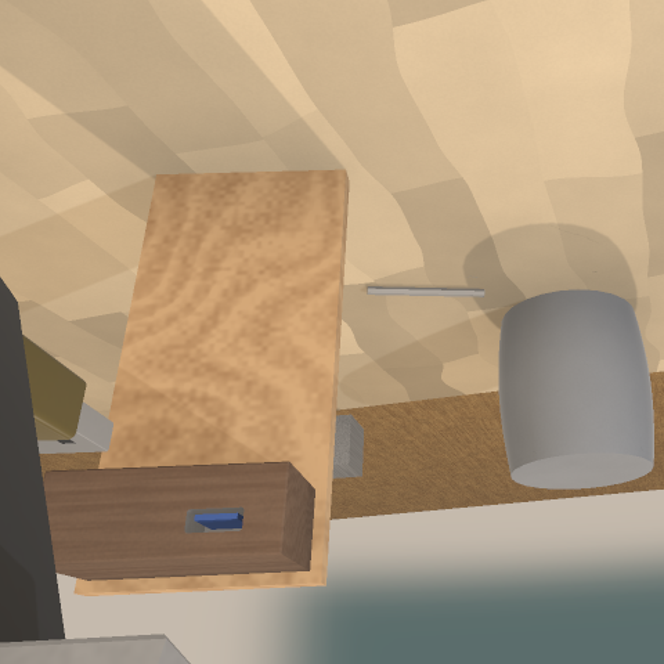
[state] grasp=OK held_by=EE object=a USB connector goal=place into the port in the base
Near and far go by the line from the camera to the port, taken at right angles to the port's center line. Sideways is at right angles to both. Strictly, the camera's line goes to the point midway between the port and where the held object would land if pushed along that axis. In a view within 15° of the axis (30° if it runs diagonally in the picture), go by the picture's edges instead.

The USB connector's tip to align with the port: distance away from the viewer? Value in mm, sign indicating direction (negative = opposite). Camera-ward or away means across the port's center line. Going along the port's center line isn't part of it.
0
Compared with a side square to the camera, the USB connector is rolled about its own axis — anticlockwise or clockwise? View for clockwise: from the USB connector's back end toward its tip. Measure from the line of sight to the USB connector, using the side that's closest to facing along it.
anticlockwise
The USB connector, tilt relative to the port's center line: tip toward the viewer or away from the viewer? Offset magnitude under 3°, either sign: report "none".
none
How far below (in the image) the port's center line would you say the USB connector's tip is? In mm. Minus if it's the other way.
0
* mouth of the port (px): (214, 520)
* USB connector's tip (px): (70, 438)
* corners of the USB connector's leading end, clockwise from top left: (32, 425), (114, 422), (109, 451), (25, 454)
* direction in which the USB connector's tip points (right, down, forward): [-0.02, 0.44, 0.90]
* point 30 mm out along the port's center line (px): (160, 489)
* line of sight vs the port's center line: 22.5°
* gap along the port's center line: 63 mm
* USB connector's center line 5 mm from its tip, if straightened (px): (52, 428)
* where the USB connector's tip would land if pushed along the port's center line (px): (214, 520)
